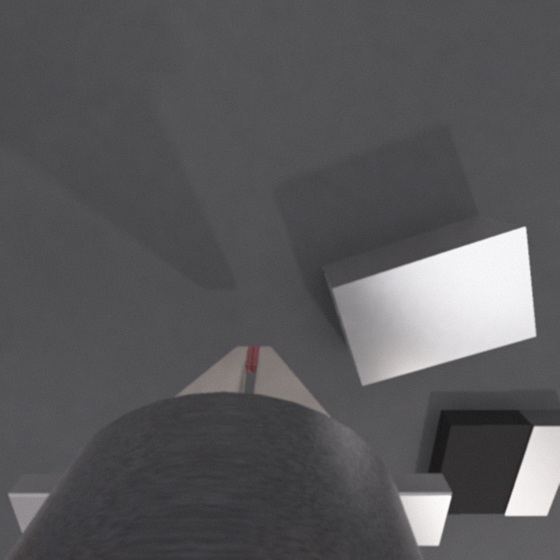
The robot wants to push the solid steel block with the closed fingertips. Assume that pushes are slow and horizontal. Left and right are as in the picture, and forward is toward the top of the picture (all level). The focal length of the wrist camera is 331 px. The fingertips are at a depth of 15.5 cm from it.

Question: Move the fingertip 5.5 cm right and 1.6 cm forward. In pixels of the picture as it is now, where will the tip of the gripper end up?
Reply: [374, 317]

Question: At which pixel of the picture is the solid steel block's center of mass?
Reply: [421, 298]

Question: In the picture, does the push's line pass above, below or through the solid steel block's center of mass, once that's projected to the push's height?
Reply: Through it

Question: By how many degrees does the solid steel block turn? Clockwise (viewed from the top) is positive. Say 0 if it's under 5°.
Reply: 0
